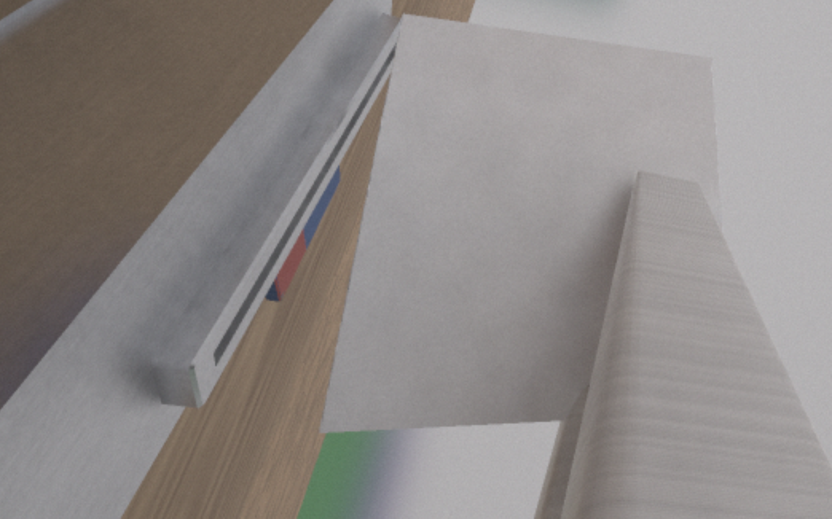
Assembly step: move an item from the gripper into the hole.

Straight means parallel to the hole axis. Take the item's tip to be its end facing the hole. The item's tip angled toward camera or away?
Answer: toward

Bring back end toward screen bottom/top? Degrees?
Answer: Toward screen bottom, 7°

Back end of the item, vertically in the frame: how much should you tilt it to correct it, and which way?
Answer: 7°, down

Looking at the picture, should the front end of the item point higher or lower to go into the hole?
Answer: higher

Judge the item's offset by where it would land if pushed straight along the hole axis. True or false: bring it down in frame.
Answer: False

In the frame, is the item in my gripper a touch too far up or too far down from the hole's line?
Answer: down

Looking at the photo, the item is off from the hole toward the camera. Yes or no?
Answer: Yes

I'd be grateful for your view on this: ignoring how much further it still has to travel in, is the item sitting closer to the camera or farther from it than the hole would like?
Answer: closer
